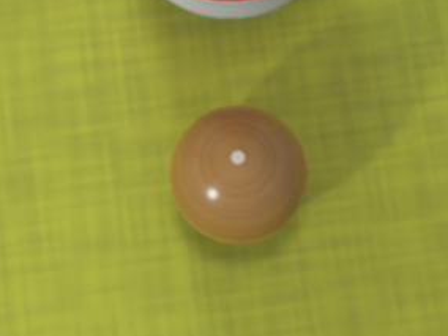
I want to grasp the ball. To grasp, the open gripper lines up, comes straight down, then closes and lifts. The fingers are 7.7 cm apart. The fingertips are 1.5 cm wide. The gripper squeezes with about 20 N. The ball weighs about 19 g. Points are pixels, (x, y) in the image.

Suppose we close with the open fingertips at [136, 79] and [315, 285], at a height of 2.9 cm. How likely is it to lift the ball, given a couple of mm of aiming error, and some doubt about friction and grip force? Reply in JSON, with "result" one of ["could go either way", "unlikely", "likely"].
{"result": "could go either way"}
